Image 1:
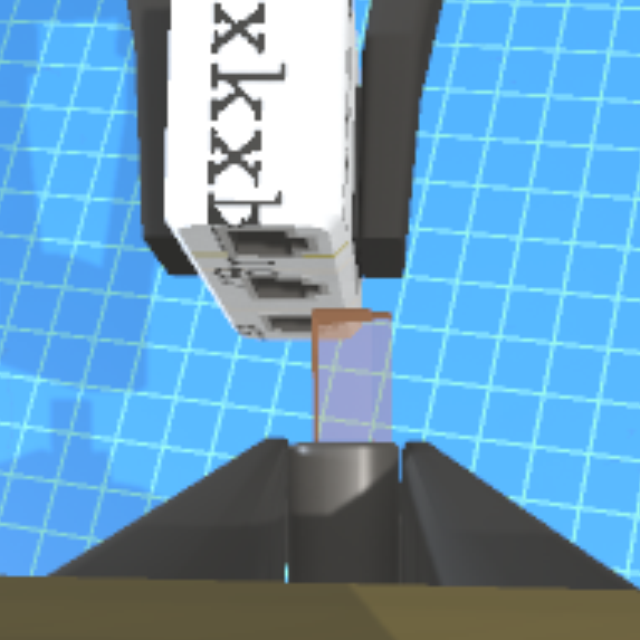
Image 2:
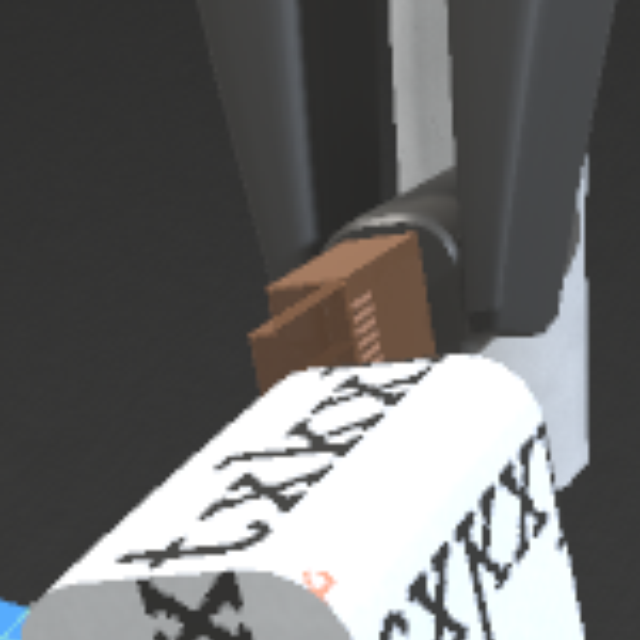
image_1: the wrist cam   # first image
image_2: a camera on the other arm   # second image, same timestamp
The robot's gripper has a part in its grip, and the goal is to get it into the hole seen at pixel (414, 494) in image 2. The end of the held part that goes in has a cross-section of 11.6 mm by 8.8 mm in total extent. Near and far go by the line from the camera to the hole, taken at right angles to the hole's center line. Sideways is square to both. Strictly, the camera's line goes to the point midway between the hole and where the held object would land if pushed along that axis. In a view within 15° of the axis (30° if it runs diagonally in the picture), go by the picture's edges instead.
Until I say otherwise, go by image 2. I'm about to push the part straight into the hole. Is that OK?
No. Swing the part's rear end 3° to the near side, pivoting on its tip. Shift the part 11.9 mm toward the bottom of the picture and 4.7 mm to the near side. Then slide it straight in.
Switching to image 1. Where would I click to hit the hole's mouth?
(260, 243)
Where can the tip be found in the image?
(343, 315)
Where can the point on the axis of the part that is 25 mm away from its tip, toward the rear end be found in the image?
(345, 532)
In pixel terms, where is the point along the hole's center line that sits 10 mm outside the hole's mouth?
(258, 324)
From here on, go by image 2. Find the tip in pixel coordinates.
(317, 359)
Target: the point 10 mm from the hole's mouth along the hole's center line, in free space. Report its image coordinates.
(464, 438)
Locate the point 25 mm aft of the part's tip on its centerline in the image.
(434, 275)
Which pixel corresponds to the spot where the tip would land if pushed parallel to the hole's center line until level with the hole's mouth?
(257, 410)
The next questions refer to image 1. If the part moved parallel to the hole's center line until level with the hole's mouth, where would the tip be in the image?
(345, 228)
